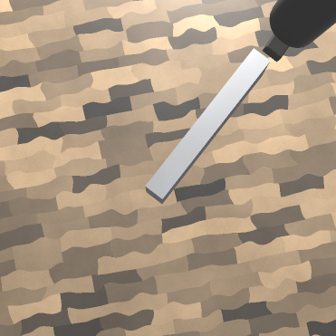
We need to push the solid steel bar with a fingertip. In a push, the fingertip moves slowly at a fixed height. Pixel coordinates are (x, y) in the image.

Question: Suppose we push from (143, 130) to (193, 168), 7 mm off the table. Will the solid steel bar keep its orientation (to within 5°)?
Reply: No
